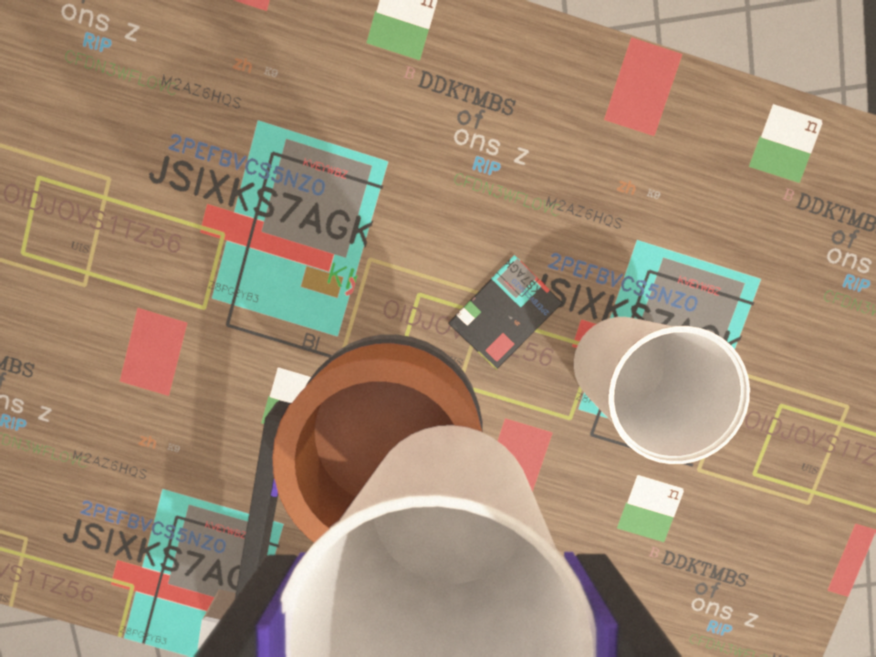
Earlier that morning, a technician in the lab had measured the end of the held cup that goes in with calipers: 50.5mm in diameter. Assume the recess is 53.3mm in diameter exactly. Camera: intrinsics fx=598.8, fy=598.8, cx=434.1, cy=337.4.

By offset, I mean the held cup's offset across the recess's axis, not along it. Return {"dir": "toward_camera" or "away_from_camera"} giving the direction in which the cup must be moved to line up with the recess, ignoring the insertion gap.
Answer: {"dir": "toward_camera"}
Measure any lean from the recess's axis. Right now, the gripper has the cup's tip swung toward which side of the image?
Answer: Right
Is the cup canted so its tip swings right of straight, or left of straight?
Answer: Right
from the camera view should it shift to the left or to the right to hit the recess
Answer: to the left
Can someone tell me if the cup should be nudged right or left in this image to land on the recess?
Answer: It should be nudged left.
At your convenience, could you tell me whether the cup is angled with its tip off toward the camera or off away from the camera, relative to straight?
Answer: Away
